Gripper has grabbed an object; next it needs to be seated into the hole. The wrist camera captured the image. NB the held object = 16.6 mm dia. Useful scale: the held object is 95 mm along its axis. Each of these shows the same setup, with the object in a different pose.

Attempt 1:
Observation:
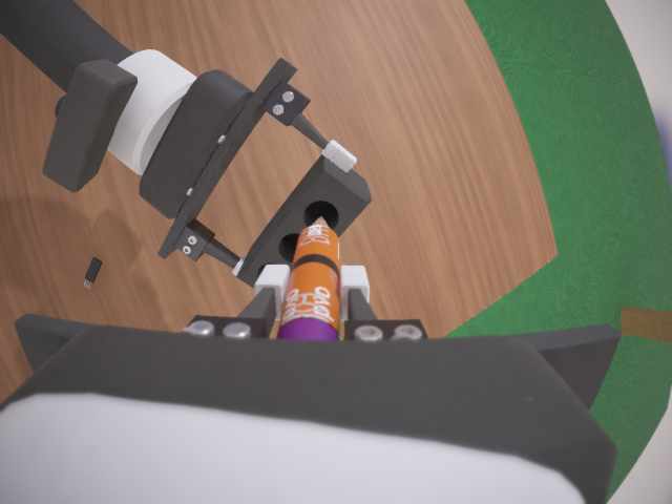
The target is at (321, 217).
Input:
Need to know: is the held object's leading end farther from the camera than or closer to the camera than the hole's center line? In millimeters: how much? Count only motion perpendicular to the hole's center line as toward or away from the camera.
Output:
0 mm
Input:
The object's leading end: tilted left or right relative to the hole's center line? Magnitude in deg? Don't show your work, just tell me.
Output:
0°

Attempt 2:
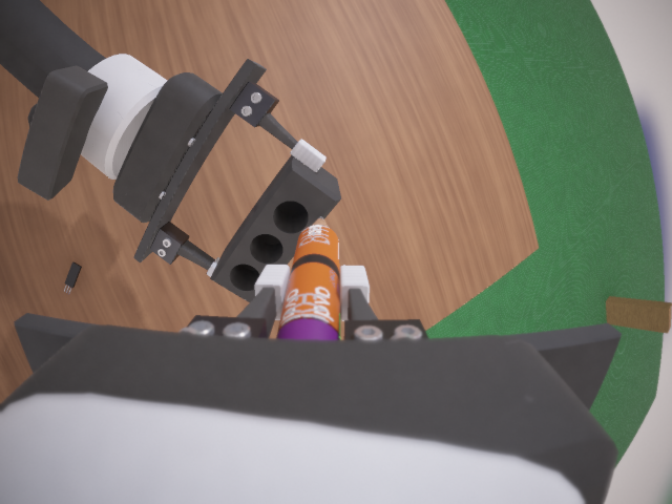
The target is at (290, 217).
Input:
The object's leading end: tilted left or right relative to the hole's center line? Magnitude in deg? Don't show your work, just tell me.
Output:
Right, 3°

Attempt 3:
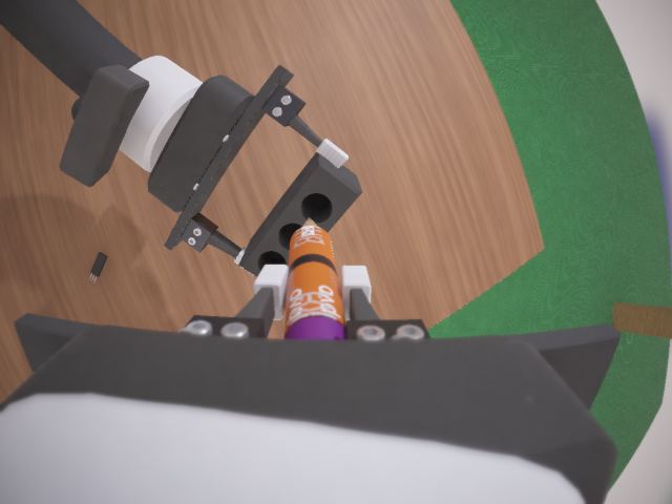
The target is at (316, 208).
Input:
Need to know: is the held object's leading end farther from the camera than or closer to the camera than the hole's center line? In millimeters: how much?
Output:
Closer, 1 mm
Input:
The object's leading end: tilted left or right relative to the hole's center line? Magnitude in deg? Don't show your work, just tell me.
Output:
Left, 4°

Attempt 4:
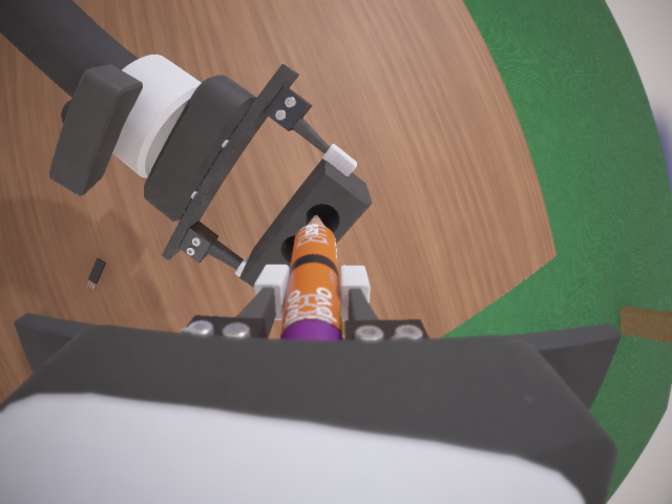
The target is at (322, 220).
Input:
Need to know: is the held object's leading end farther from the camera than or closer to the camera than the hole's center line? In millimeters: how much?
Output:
Closer, 3 mm
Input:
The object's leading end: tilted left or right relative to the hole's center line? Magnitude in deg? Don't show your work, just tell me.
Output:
Left, 2°

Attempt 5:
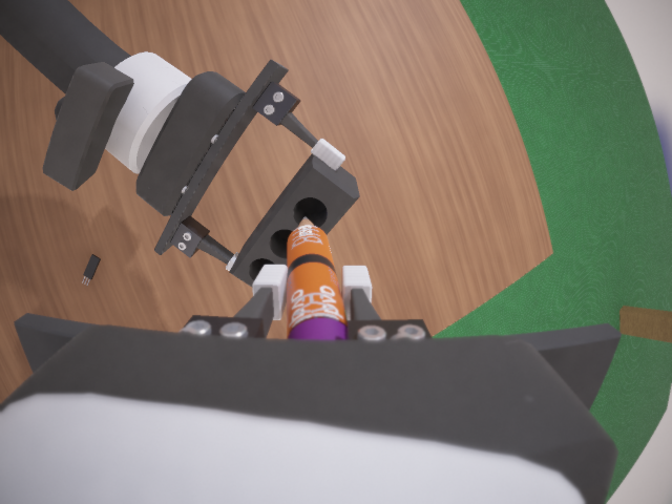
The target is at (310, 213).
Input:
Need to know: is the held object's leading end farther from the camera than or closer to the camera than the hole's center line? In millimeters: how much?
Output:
Farther, 1 mm
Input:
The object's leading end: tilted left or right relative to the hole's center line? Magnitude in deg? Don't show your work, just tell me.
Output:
Left, 7°

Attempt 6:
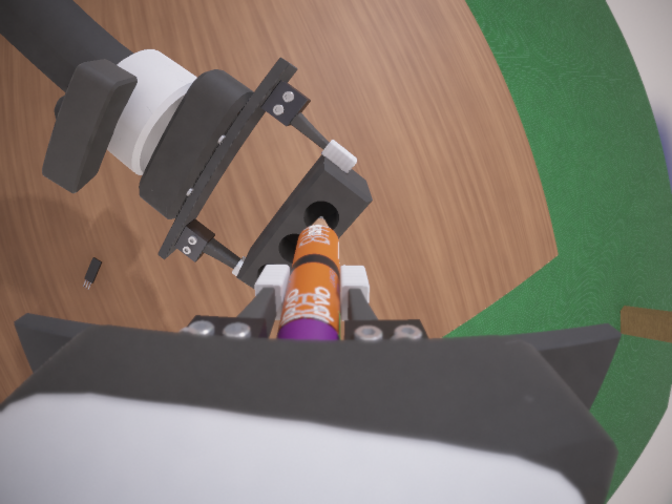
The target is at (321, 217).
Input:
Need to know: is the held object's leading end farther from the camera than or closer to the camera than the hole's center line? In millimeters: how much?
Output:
0 mm
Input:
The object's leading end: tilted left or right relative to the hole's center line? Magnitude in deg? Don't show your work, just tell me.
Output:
0°

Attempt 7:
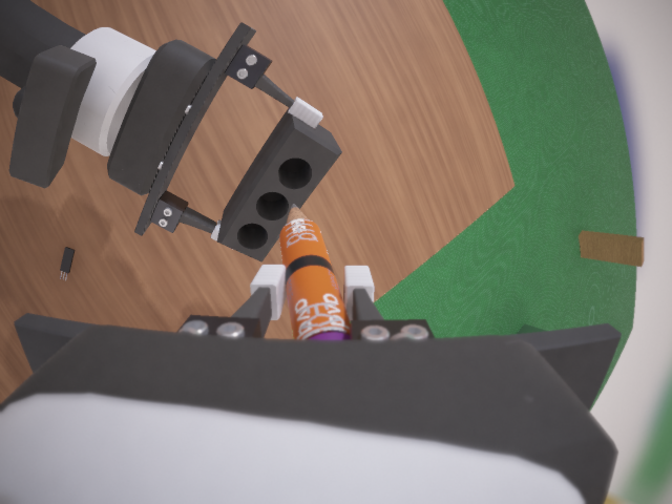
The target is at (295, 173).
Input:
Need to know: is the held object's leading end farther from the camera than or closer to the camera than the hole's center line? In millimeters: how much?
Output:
Farther, 9 mm
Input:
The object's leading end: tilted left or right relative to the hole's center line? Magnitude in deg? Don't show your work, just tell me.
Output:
Left, 2°

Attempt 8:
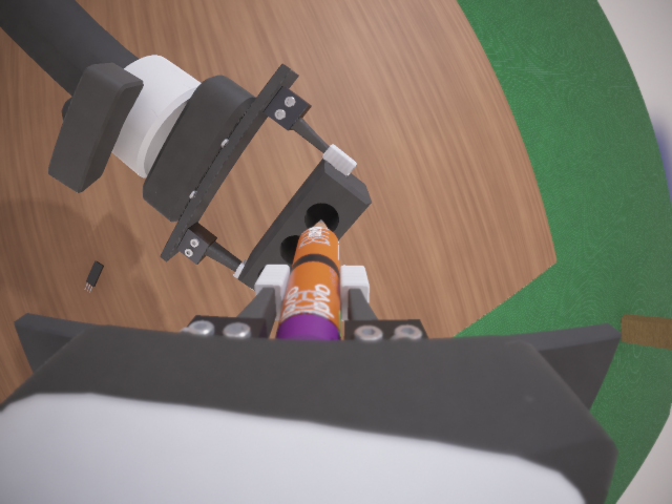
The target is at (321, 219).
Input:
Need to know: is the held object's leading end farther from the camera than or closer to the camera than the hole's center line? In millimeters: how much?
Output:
0 mm
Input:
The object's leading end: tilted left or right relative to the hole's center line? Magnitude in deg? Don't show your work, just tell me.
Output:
0°
